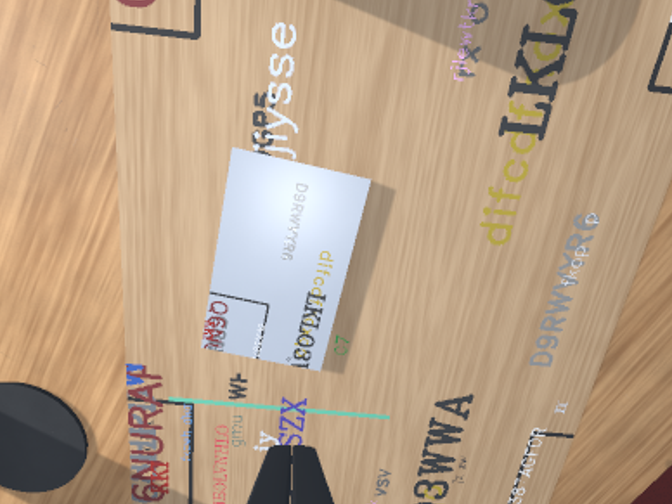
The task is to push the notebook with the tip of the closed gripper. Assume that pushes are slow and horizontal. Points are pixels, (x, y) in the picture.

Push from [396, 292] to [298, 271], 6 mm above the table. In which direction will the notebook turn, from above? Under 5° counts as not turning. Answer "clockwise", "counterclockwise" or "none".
none
